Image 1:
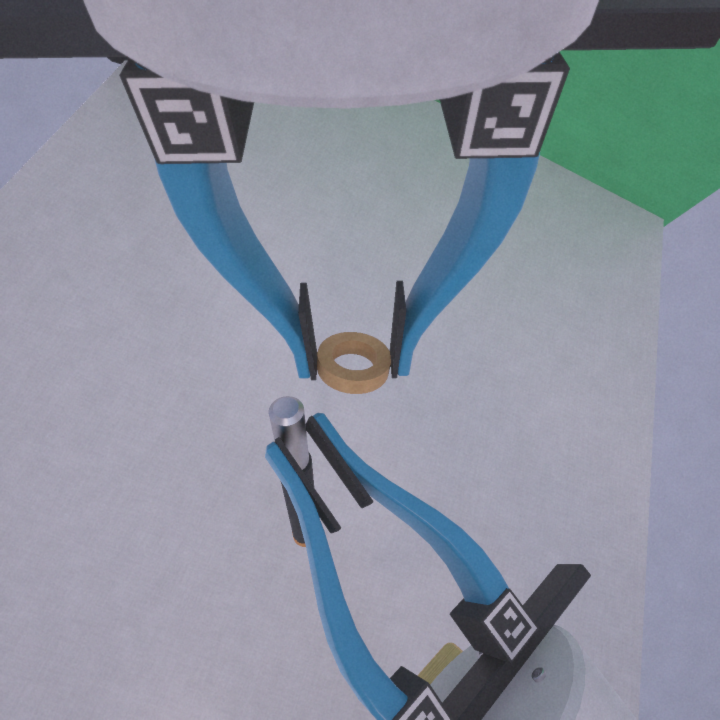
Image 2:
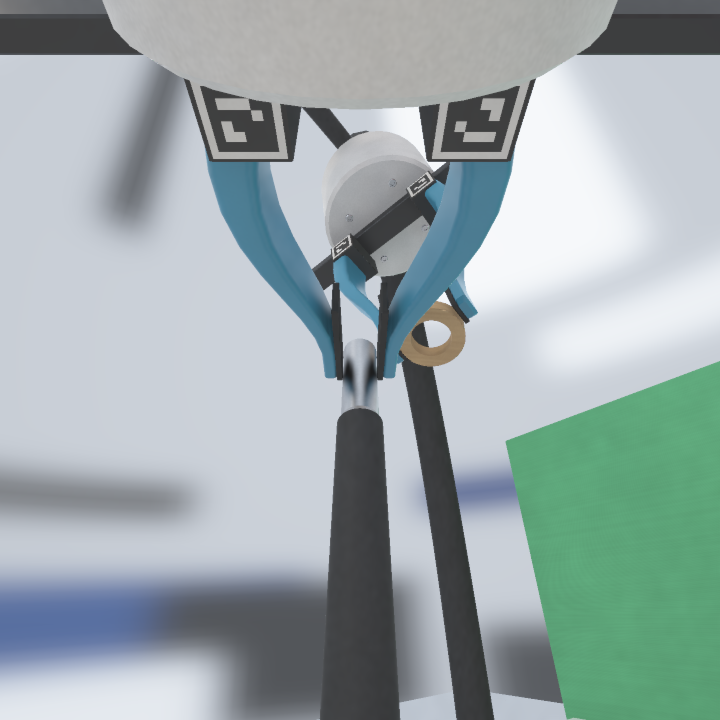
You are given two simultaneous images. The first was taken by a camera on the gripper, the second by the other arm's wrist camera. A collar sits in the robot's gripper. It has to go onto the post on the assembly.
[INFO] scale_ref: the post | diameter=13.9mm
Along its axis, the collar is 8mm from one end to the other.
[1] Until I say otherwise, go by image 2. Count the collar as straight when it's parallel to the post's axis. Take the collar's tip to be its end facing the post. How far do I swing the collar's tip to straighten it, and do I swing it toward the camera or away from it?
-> 5°, away from the camera

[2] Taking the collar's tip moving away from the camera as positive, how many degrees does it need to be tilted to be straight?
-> 5°

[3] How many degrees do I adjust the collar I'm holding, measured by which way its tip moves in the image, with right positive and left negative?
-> 7°

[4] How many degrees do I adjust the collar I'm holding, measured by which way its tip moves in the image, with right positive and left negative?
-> 7°

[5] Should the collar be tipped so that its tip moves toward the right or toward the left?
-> Its tip should move toward the right.

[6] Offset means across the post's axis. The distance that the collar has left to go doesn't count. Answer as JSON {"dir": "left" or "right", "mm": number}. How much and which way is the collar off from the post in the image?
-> {"dir": "right", "mm": 31}

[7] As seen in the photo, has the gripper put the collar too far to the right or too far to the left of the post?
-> It has put it too far to the right.

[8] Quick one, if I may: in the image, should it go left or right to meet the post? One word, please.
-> left
